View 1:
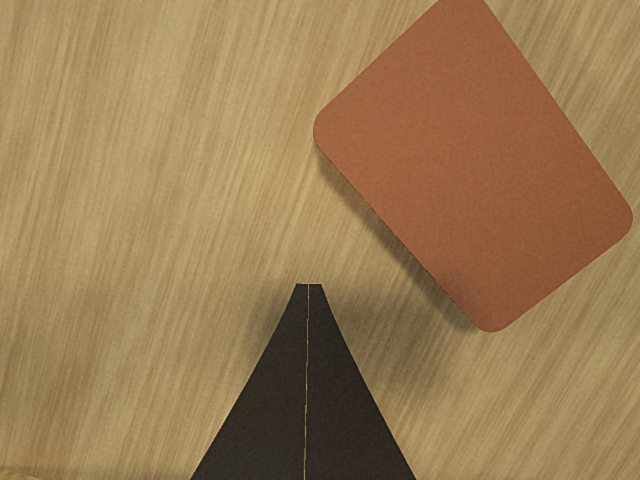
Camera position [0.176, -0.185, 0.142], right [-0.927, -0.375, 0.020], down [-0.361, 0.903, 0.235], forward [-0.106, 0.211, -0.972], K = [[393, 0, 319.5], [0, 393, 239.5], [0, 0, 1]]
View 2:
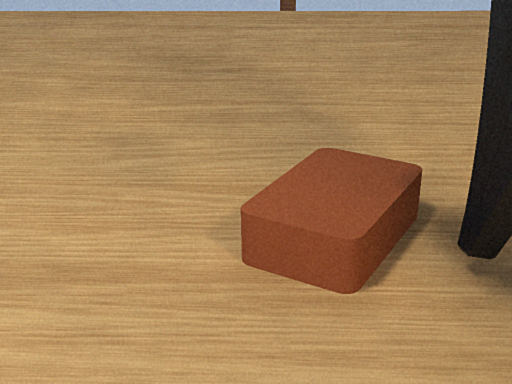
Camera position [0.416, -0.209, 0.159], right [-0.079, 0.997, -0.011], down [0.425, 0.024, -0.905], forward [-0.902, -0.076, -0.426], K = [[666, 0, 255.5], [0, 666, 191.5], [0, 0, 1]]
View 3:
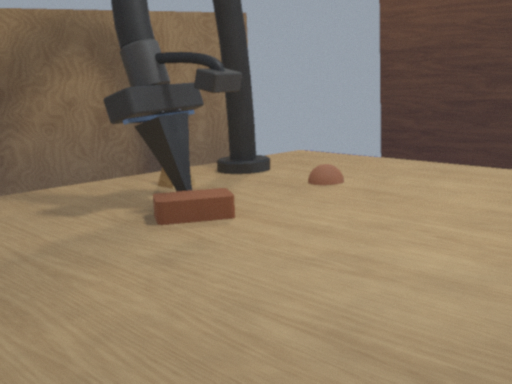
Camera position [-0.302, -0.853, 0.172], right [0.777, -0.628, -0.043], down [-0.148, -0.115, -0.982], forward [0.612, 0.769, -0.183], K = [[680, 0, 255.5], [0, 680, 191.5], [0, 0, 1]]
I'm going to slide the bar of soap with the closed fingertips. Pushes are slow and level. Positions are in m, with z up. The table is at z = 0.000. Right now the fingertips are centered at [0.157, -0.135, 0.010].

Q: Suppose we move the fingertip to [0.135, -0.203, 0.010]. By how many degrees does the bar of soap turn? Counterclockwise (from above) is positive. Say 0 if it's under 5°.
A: -26
